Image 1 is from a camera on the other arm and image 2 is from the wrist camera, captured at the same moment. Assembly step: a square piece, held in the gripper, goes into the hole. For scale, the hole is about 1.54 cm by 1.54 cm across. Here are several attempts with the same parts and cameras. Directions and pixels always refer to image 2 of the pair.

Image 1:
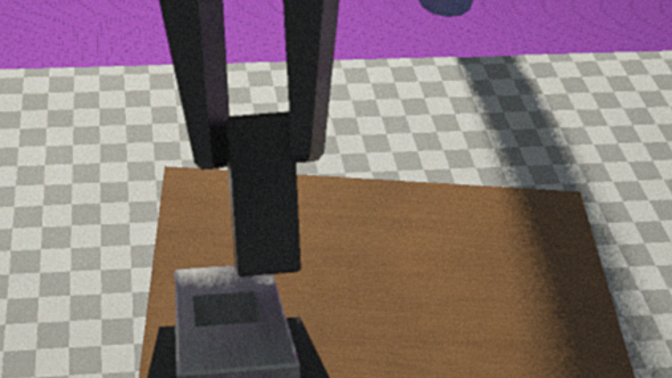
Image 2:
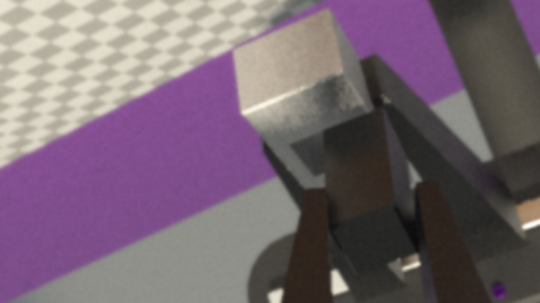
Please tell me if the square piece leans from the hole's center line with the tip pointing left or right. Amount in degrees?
Right, 5 deg
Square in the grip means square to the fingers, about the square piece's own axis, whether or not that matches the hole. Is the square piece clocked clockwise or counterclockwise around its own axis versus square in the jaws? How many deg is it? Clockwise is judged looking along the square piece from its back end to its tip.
Counterclockwise, 21 deg
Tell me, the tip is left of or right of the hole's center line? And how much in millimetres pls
Right, 9 mm
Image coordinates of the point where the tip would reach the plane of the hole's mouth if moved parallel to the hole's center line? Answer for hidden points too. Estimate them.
(360, 120)
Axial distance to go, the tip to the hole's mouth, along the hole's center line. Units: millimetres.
6 mm

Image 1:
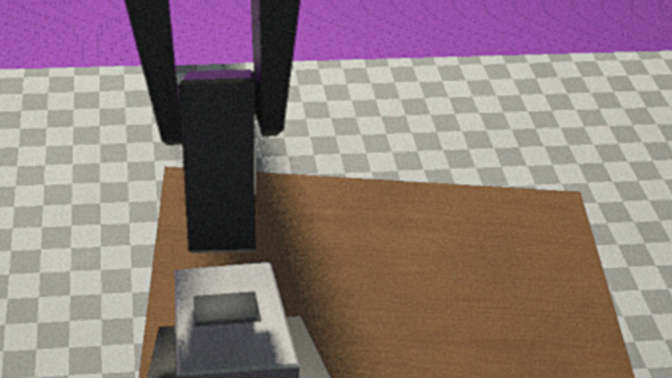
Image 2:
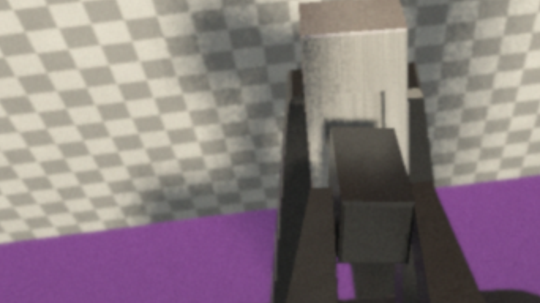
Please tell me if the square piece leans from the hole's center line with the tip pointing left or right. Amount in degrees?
Left, 2 deg
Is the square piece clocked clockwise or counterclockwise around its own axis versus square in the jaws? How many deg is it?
Clockwise, 6 deg
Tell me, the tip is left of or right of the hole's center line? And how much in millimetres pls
0 mm
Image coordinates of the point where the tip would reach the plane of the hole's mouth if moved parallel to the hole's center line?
(355, 119)
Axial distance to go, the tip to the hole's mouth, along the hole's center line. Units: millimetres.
17 mm

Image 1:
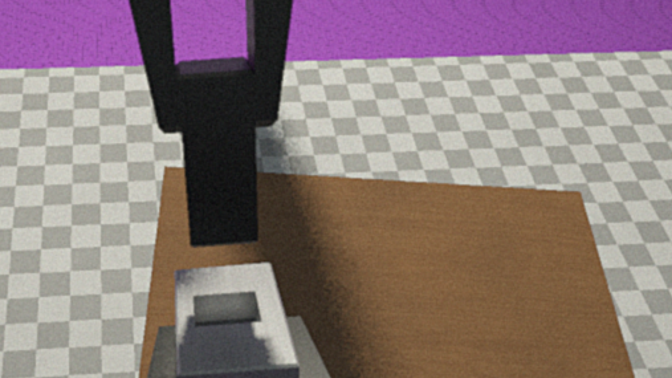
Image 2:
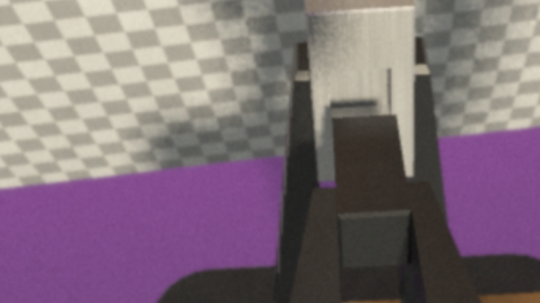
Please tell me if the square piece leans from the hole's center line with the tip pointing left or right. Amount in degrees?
0 deg
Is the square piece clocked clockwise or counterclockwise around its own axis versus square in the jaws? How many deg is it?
0 deg
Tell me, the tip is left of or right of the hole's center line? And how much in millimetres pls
0 mm
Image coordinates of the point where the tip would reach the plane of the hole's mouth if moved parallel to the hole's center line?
(360, 96)
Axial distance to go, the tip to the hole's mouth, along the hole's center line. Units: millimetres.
19 mm

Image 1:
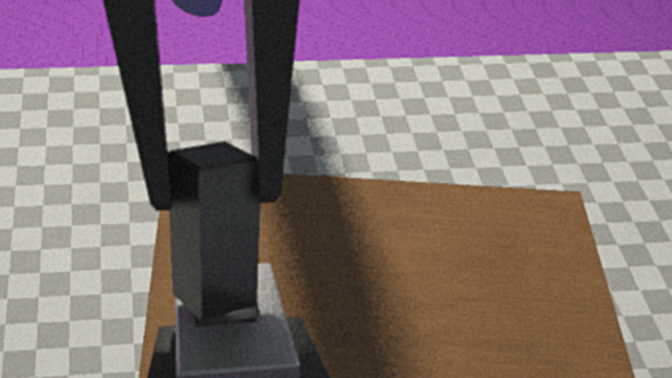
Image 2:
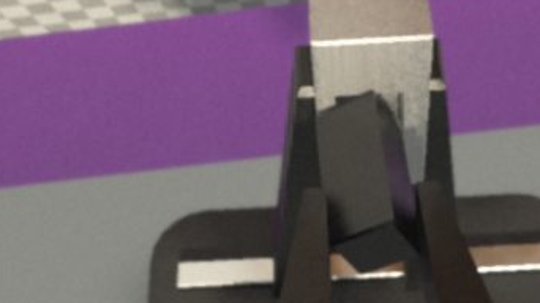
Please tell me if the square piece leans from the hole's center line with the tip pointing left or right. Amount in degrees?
Left, 3 deg
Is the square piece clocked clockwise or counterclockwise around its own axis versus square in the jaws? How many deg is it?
Counterclockwise, 26 deg
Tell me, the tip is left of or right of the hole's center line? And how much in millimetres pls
Left, 3 mm
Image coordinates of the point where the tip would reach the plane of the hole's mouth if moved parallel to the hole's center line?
(358, 116)
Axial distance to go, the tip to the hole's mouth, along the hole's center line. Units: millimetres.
1 mm

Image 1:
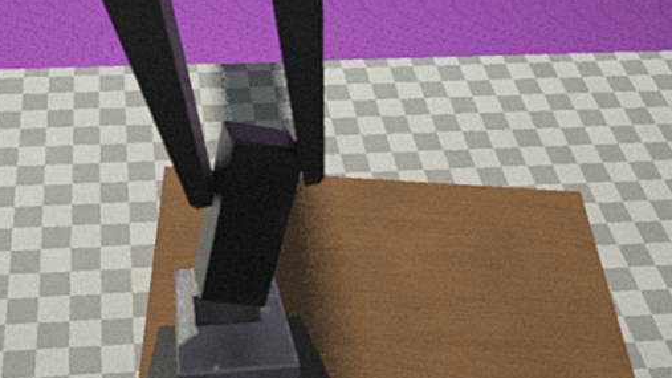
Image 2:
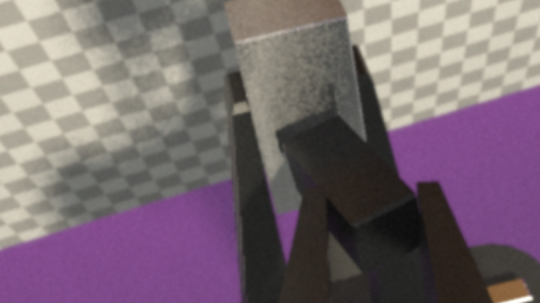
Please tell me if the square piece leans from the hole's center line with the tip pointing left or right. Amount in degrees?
Left, 14 deg
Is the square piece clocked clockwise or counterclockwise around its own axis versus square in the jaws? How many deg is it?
Counterclockwise, 10 deg
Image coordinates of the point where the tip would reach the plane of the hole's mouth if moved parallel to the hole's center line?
(310, 135)
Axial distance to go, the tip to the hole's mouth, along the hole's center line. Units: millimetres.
7 mm

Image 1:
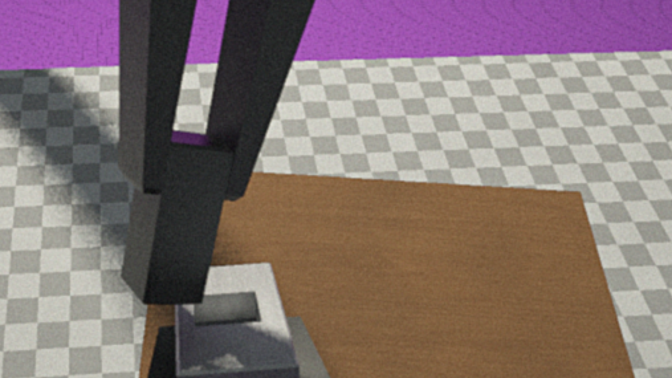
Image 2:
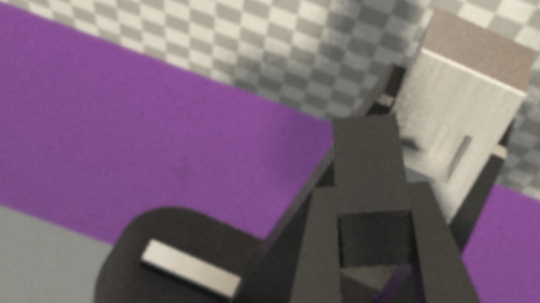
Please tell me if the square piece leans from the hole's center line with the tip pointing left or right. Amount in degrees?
Left, 16 deg
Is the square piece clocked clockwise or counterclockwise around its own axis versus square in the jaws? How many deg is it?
0 deg
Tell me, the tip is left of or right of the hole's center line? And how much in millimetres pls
Left, 15 mm
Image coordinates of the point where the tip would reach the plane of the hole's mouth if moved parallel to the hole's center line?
(370, 126)
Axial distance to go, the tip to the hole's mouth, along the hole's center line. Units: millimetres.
6 mm
